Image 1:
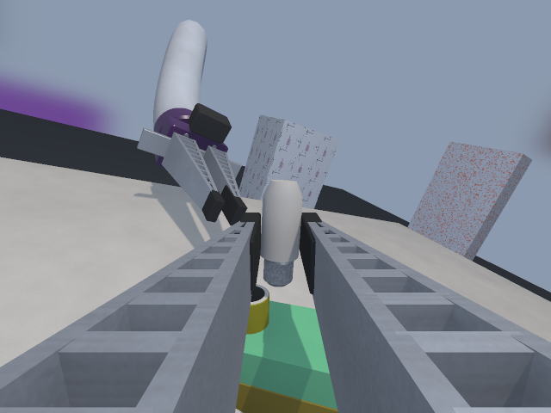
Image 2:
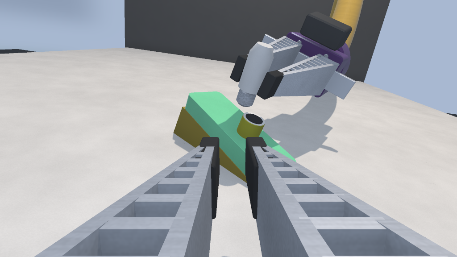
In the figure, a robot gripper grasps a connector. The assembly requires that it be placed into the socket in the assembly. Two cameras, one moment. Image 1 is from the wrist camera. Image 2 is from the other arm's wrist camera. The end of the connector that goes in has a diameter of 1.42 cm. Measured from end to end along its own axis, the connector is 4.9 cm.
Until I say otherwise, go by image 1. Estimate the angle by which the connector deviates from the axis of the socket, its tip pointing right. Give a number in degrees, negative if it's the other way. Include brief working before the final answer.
Tip at [277, 282]
30 mm back along its center line: [281, 222]
If it were straight, that would be at [279, 222]
The difference has a component of 2.2 px right
At about 2.16 px/mm, that's 2.2 / 2.16 = 1.0 mm
Its tail end leans asin(1.0 / 30) = 2° that way, so its tip points left
=> -2
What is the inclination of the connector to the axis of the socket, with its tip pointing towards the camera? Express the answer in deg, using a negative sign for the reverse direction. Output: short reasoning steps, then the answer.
Tip at [277, 282]
30 mm back along its center line: [281, 222]
If it were straight, that would be at [279, 222]
The difference has a component of 0.4 px farther from the camera
At about 0.58 px/mm, that's 0.4 / 0.58 = 0.7 mm
Its tail end leans asin(0.7 / 30) = 1° that way, so its tip points closer to the camera
=> 1
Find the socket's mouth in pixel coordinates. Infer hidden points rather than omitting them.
[249, 293]
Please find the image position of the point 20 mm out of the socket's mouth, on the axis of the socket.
[249, 255]
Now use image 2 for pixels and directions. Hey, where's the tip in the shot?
[243, 103]
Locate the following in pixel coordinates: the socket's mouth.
[254, 118]
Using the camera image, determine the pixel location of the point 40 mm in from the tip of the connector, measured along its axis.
[260, 57]
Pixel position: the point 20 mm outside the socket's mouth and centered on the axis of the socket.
[263, 97]
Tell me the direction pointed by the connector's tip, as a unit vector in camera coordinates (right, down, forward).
[-0.28, 0.80, 0.53]
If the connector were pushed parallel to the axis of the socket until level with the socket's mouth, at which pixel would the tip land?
[241, 110]
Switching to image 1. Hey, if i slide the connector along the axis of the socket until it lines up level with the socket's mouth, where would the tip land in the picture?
[277, 293]
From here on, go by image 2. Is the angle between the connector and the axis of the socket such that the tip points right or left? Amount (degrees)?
right, 2 degrees
